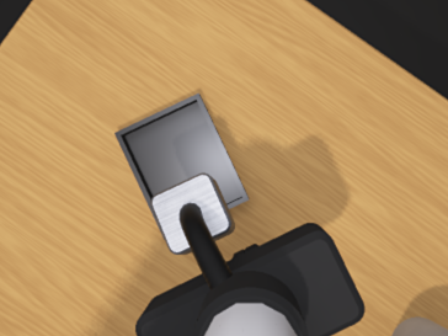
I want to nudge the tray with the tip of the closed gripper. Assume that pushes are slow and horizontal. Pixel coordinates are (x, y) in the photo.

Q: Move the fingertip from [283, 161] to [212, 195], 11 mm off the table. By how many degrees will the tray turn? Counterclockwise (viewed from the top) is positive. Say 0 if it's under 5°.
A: -26
